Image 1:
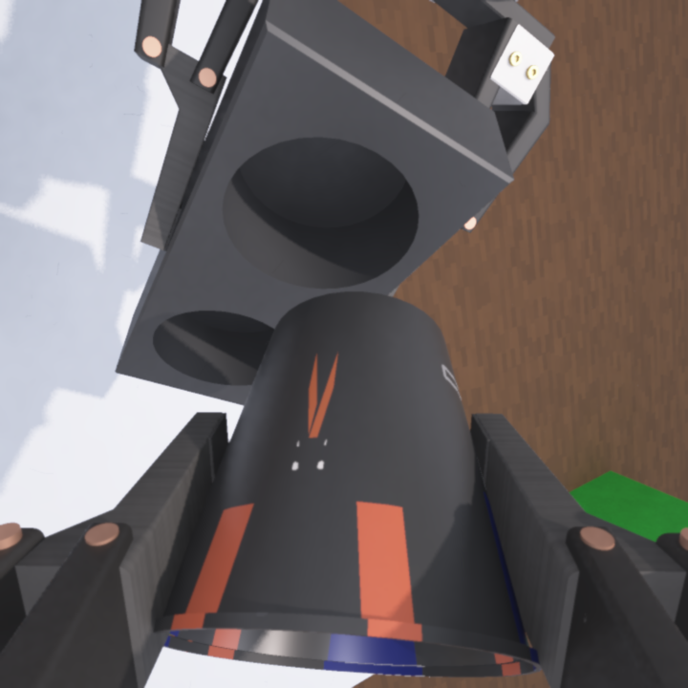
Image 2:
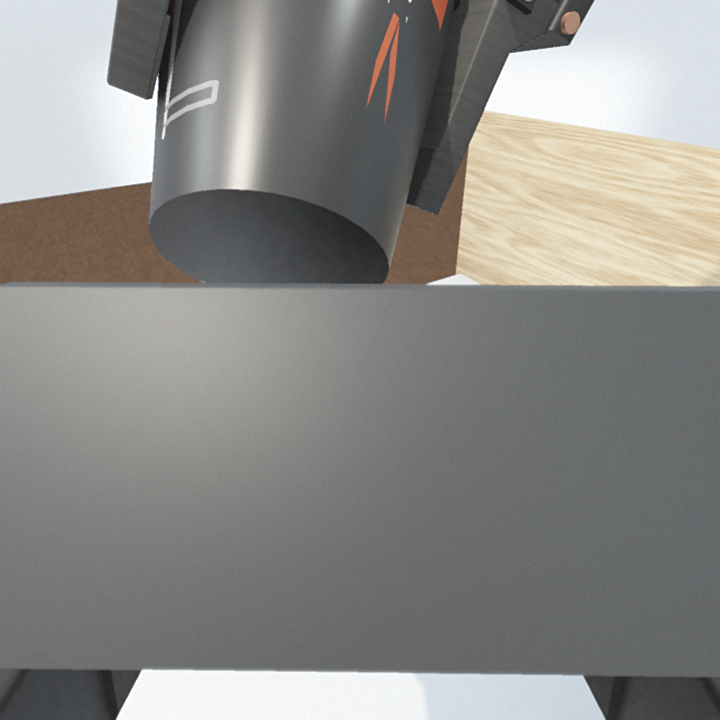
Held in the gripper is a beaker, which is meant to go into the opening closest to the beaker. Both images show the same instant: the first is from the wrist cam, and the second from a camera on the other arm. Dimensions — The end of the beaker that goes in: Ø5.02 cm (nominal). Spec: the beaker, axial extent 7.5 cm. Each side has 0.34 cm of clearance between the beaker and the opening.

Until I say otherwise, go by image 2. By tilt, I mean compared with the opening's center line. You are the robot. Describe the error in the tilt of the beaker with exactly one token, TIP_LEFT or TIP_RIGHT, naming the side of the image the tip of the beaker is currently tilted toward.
TIP_LEFT
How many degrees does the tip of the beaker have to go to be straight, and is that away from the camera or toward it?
2.2°, toward the camera
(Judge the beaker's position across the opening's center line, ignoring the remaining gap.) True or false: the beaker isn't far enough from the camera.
False
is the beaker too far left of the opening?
yes
